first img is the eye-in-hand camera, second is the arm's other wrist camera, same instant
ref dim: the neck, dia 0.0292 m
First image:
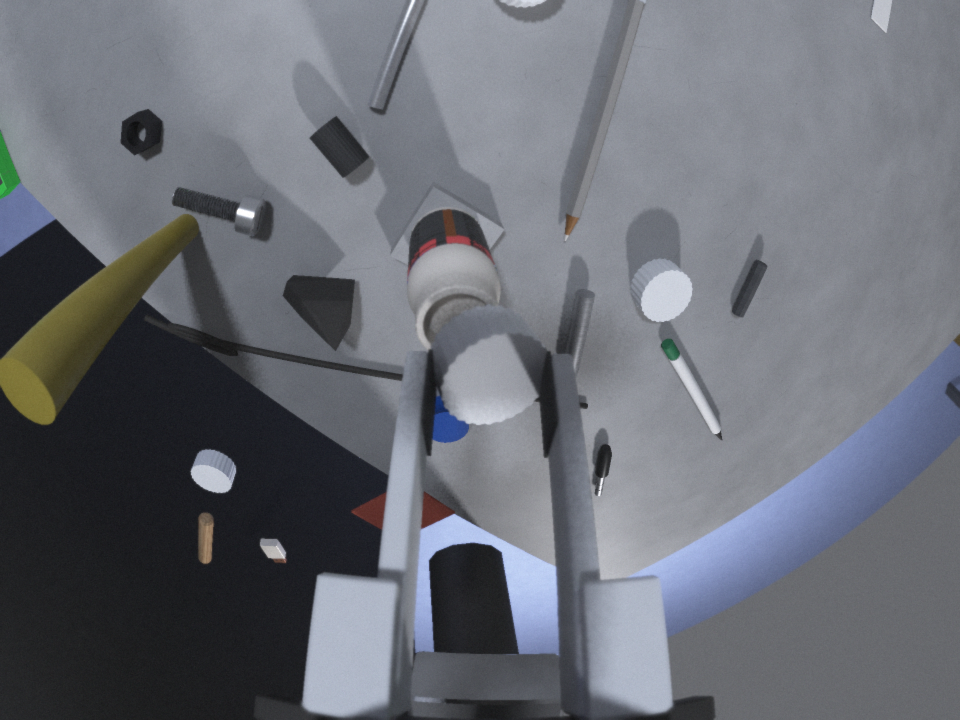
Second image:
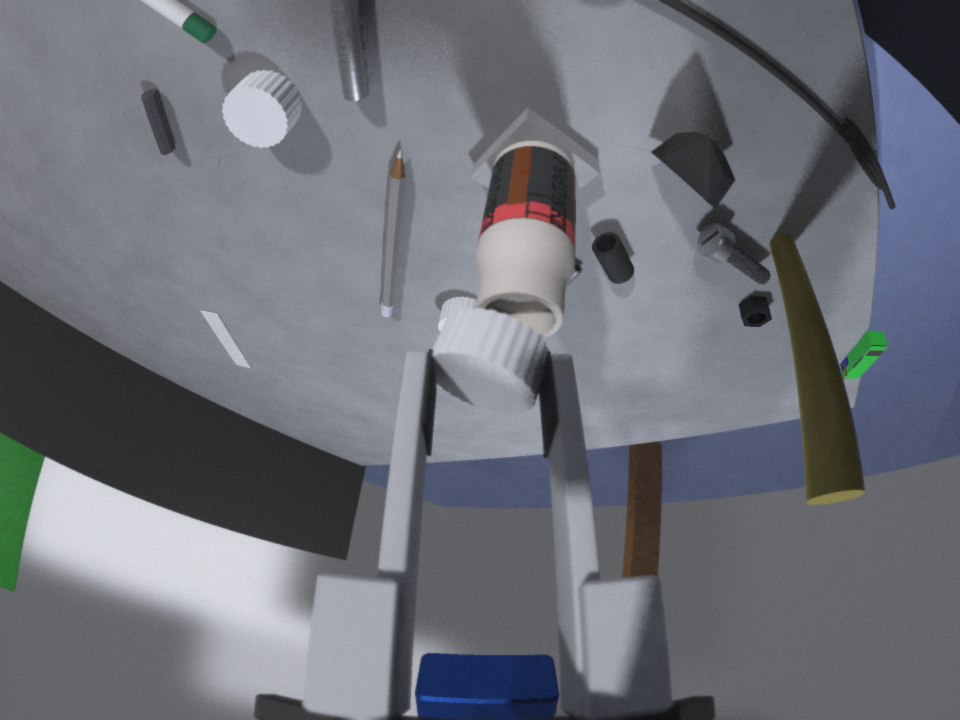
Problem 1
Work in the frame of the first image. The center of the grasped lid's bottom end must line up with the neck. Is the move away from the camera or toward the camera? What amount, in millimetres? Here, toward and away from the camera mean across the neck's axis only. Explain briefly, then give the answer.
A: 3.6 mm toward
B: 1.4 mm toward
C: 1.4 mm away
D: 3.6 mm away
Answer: The first image: leading end at (481, 351), neck at (458, 325)
The second image: leading end at (496, 343), neck at (518, 318)
Let g be the gap along the axis, d the offset away from the first image's camera, and s the offset to the right in the first image
s ≈ 5.6 mm
In the first image it looks 9.2 mm out along the axis: 0.54 g + 0.84 d - 0.03 s = 9.2
In the second image it looks 8.3 mm out along the axis: 0.84 g - 0.55 d + 0.07 s = 8.3
Solving: g = 11.8 mm, d = 3.6 mm
Answer: A
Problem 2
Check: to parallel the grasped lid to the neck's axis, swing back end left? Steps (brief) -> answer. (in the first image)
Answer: Leading end at (481, 351)
10 mm back along its center line: (491, 371)
If it were straight, that would be at (485, 371)
The difference has a component of 6.5 px right
At about 3.37 px/mm, that's 6.5 / 3.37 = 1.9 mm
Its back end leans asin(1.9 / 10) = 11° that way, so its leading end points left
Answer: yes
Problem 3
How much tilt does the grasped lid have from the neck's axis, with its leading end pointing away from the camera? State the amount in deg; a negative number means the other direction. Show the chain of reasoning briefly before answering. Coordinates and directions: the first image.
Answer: Leading end at (481, 351)
10 mm back along its center line: (491, 371)
If it were straight, that would be at (485, 371)
The difference has a component of 1.2 px away from the camera
At about 2.62 px/mm, that's 1.2 / 2.62 = 0.5 mm
Its back end leans asin(0.5 / 10) = 3° that way, so its leading end points toward the camera
Answer: -3
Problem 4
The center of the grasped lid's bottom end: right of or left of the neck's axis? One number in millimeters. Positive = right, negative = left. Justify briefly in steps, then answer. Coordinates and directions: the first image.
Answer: Leading end at (481, 351), neck at (458, 325)
Gap along the axis ≈ 11.8 mm
Pushed straight on, it lands at (477, 331)
Its miss has a component of 16.9 px right
Scale that way ≈ 3.0 px/mm
Offset = 16.9 / 3.0 = 5.6 mm
Answer: 5.6
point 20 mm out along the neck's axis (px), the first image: (464, 361)
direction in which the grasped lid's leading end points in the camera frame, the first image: [-0.31, -0.58, 0.75]
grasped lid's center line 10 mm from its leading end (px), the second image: (485, 370)
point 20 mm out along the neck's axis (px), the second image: (512, 373)
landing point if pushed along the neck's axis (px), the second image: (500, 311)
